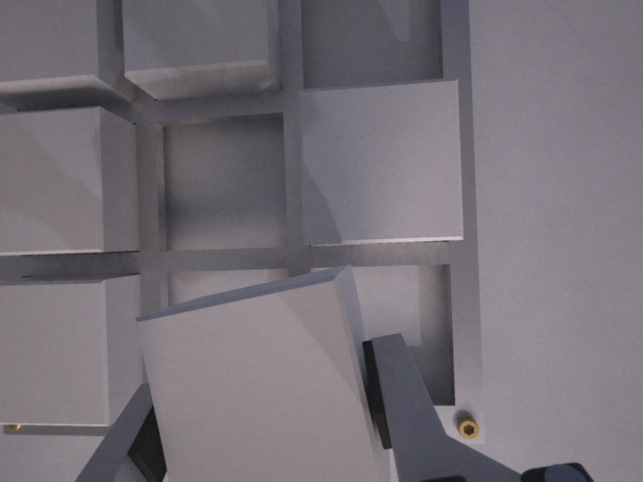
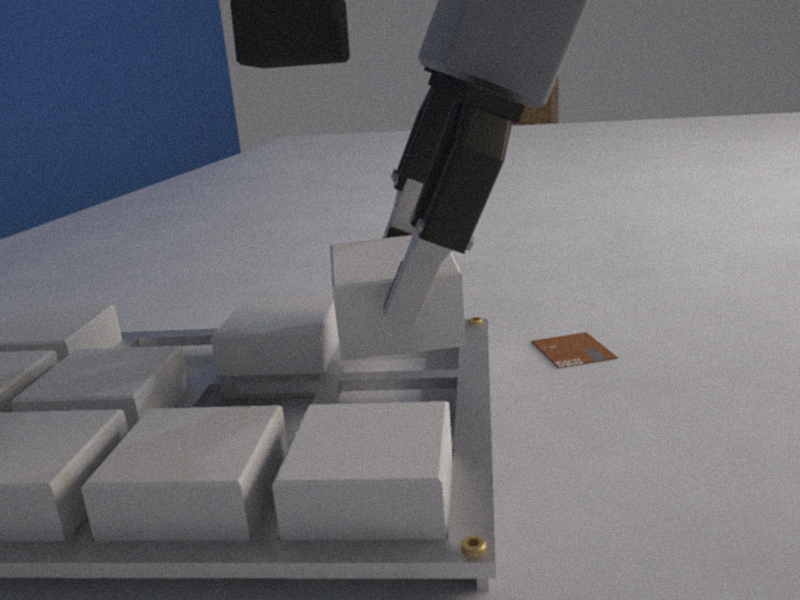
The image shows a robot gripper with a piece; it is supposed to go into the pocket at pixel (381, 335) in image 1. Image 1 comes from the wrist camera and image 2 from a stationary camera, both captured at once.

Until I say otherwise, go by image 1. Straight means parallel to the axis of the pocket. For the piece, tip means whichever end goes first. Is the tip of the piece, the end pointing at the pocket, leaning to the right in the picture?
Yes
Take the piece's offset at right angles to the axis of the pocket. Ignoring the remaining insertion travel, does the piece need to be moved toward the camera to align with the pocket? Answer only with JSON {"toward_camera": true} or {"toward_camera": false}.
{"toward_camera": true}
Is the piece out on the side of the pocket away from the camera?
Yes
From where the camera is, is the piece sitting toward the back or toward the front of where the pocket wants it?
back
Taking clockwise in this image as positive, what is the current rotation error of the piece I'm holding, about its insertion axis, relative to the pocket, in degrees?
-11°
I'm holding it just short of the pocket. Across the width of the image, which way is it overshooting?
To the left.
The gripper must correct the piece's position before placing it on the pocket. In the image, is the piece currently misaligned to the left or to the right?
To the left
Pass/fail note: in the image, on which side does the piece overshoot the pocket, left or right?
Left
